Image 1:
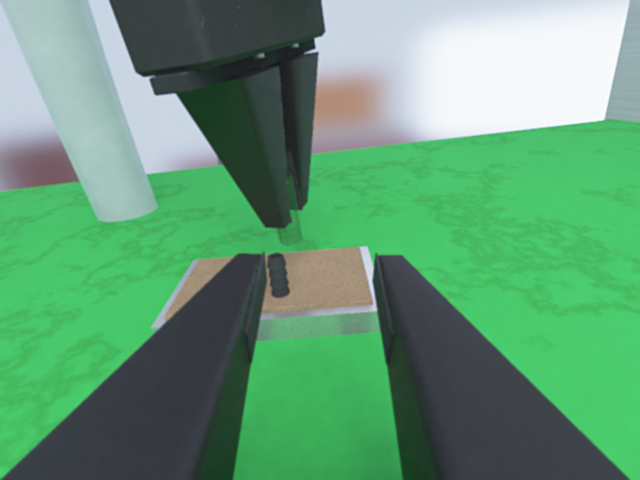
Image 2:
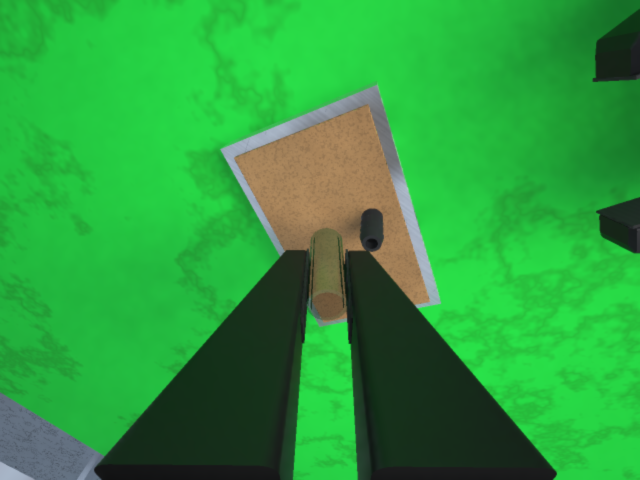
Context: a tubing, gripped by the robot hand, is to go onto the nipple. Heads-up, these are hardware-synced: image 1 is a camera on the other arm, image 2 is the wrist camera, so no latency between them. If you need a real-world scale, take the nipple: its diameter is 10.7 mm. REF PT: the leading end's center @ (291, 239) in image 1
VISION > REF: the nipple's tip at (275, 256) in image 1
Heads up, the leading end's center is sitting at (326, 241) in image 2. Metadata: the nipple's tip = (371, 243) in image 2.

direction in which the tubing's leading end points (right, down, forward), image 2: [-0.01, -0.53, 0.85]
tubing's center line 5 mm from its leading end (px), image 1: (289, 232)
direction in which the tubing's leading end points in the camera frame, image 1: [0.12, 0.84, 0.52]

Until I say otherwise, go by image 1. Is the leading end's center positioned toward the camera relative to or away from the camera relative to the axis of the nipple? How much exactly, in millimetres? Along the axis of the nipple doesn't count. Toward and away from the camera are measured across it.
away, 16.7 mm

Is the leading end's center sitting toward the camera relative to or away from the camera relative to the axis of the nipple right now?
away

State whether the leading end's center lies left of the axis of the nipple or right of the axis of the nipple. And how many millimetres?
right, 9.8 mm
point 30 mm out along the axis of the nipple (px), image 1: (267, 202)
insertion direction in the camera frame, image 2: [0.12, -0.53, 0.84]
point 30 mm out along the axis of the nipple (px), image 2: (371, 290)

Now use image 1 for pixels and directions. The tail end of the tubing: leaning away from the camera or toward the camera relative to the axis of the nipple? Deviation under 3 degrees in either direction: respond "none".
toward

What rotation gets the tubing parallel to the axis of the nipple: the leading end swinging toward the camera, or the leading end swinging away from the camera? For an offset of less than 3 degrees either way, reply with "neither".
toward
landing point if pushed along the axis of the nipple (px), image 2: (326, 240)
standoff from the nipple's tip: 1.0 mm
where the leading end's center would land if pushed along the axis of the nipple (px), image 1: (291, 241)

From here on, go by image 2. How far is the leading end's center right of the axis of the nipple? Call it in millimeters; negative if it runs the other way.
-19.3
